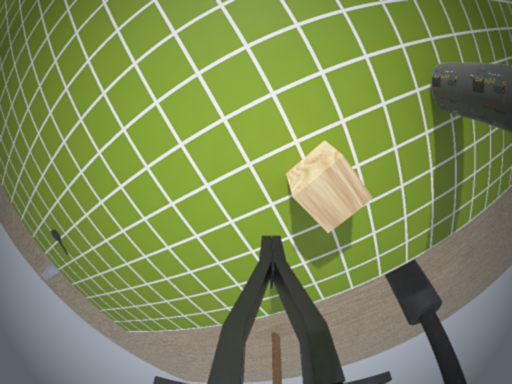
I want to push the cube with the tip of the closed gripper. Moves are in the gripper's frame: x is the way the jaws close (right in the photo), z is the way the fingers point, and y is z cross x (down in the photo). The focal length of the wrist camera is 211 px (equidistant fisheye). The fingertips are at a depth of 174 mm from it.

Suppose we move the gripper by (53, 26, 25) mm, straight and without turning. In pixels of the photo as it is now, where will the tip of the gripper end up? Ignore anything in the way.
(319, 248)

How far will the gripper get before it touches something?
All the way
